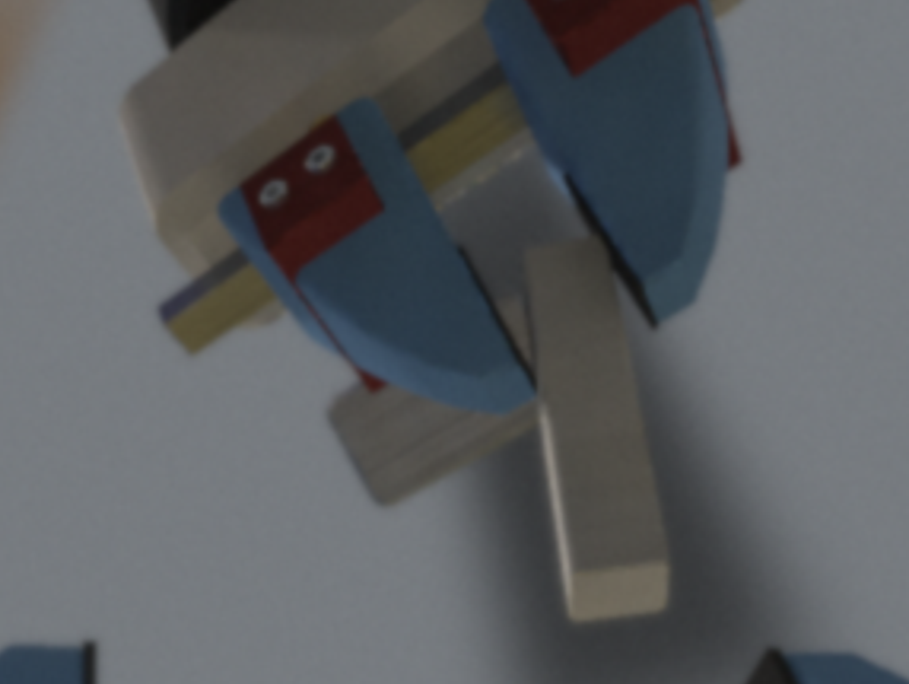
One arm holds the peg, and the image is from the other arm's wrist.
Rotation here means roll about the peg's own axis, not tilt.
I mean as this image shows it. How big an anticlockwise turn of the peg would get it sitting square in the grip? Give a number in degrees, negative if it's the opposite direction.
+17
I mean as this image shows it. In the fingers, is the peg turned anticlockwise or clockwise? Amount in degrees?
17° clockwise
